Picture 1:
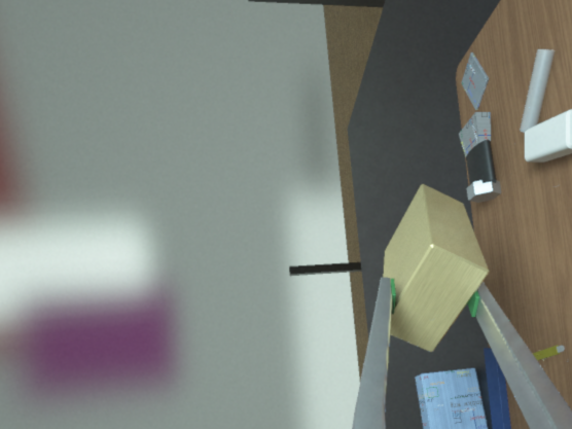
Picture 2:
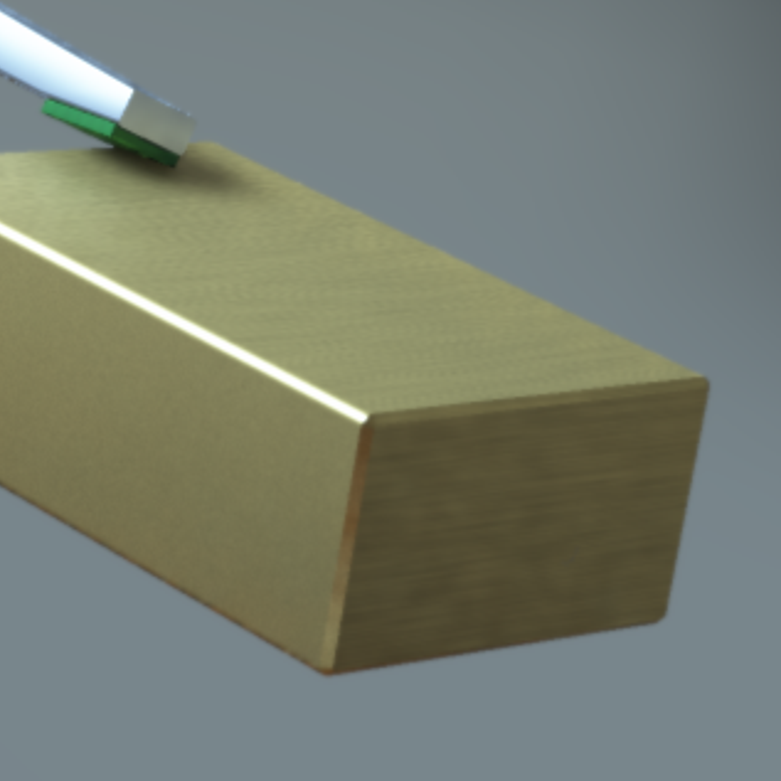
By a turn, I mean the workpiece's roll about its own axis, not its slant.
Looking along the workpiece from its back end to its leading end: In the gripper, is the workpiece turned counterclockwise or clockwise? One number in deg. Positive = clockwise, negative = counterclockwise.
22.7
